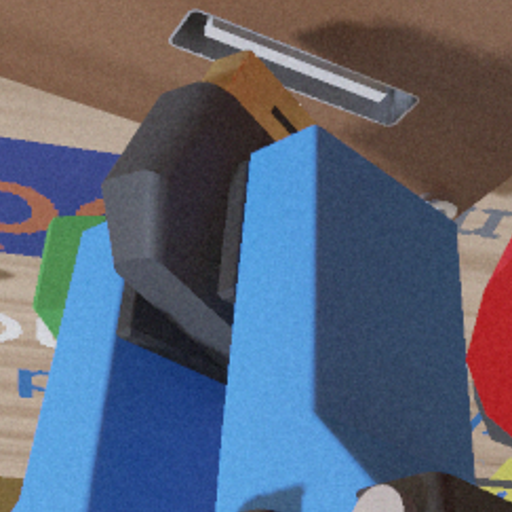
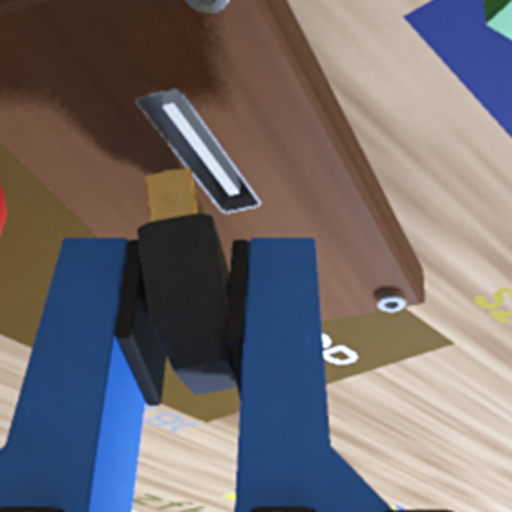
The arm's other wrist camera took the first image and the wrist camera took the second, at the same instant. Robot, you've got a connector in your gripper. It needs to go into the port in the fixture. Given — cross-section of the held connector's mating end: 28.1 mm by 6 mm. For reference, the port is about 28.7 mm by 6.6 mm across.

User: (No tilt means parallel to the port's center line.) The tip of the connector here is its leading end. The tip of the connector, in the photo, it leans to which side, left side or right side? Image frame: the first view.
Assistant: right

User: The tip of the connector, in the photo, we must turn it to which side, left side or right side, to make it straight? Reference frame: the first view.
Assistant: left

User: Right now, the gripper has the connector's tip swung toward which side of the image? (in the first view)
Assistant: Right

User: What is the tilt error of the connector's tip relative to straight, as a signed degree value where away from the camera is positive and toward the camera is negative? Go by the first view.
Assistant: +3°

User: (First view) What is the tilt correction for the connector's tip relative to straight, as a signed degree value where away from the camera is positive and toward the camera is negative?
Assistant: -3°

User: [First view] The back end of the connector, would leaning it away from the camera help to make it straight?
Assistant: Yes

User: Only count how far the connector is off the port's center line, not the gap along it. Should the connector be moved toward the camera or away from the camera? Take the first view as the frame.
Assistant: away from the camera

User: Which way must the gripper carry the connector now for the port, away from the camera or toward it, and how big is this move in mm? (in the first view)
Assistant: Away from the camera, 0.6 mm.

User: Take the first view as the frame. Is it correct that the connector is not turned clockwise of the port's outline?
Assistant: No

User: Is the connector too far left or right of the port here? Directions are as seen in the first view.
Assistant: right

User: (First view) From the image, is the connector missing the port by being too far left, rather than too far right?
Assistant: No
